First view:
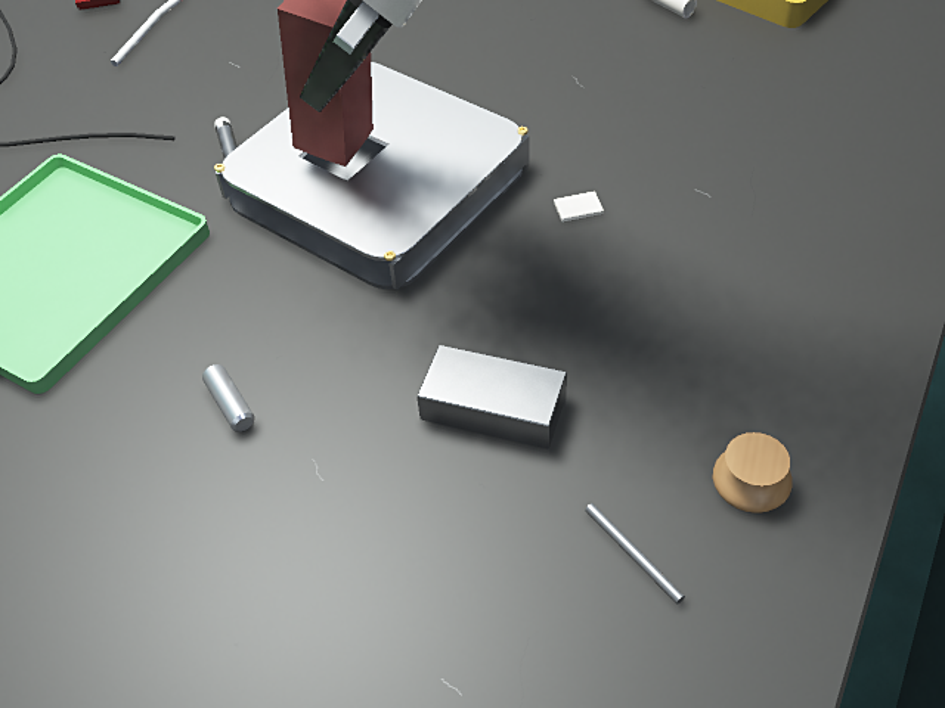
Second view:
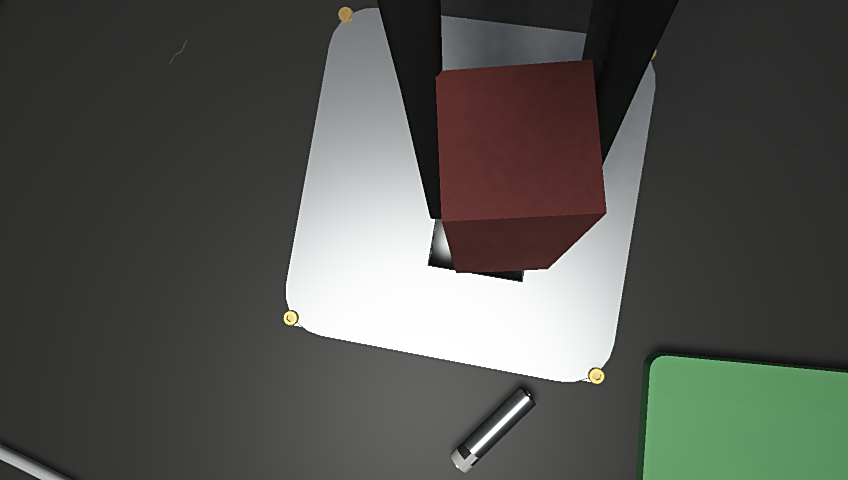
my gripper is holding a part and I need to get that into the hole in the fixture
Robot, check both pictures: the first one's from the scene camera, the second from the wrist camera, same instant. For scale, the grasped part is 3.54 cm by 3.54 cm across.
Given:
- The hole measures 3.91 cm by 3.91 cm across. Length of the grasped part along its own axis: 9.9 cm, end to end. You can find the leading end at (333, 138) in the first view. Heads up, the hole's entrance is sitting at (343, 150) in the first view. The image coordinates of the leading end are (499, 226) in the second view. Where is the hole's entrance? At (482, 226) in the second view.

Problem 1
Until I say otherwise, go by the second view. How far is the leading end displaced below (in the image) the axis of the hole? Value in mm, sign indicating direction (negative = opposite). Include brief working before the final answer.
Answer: Leading end at (499, 226), hole at (482, 226)
Gap along the axis ≈ 13.4 mm
Pushed straight in, it lands at (498, 229)
Its miss has a component of 2.6 px toward the bottom of the picture
Scale that way ≈ 2.39 px/mm
Offset = 2.6 / 2.39 = 1.1 mm
Answer: 1.1

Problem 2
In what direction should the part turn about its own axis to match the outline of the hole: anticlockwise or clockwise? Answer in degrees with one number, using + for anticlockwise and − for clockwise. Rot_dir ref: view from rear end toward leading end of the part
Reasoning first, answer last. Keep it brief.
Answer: Across its leading end, its midline runs from (454, 229) to (544, 224)
Matched to the hole, that would run from (454, 219) to (544, 234)
So it's rolled about 13° anticlockwise
Answer: -13

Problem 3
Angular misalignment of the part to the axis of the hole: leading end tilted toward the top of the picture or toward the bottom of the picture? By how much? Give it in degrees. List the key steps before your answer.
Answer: Leading end at (499, 226)
50 mm back along its center line: (505, 195)
If it were straight, that would be at (503, 214)
The difference has a component of 19.5 px toward the top of the picture
At about 3.25 px/mm, that's 19.5 / 3.25 = 6.0 mm
Its rear end leans asin(6.0 / 50) = 7° that way, so its leading end points toward the bottom of the picture
Answer: 7° down

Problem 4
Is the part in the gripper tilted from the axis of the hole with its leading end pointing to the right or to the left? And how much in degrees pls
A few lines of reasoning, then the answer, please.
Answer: Leading end at (499, 226)
50 mm back along its center line: (505, 195)
If it were straight, that would be at (503, 214)
The difference has a component of 2.8 px to the right
At about 3.29 px/mm, that's 2.8 / 3.29 = 0.9 mm
Its rear end leans asin(0.9 / 50) = 1° that way, so its leading end points to the left
Answer: 1° left
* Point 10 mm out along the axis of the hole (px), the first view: (341, 137)
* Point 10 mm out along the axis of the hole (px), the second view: (482, 224)
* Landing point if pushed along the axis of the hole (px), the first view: (336, 156)

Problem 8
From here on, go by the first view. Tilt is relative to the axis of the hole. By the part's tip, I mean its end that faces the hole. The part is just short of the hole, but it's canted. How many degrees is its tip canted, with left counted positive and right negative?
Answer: +5°

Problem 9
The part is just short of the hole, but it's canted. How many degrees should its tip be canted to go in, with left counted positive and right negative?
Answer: -5°
